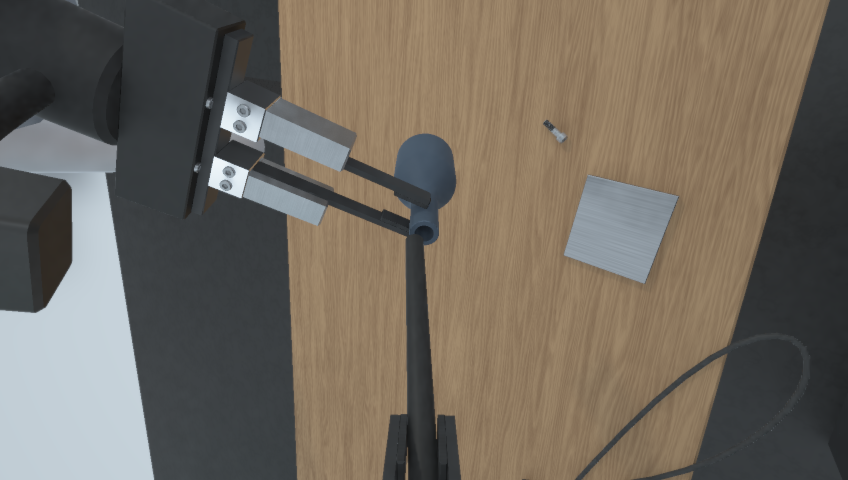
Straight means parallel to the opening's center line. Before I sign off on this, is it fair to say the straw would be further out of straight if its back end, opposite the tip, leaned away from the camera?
Yes
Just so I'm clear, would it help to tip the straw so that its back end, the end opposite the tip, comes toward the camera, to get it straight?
Yes
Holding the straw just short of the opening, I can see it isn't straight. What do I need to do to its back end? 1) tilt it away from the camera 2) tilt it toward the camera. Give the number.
2
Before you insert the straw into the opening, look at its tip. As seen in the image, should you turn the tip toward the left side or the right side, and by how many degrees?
The right side, 3 degrees
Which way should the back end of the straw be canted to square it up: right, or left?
It should be canted left.
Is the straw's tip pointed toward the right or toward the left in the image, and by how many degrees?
Toward the left, 3°
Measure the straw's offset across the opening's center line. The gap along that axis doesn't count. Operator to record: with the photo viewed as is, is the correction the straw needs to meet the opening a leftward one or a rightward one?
Rightward
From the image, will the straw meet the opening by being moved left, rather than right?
No
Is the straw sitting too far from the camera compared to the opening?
Yes
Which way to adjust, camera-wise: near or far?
Near.
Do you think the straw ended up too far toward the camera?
No
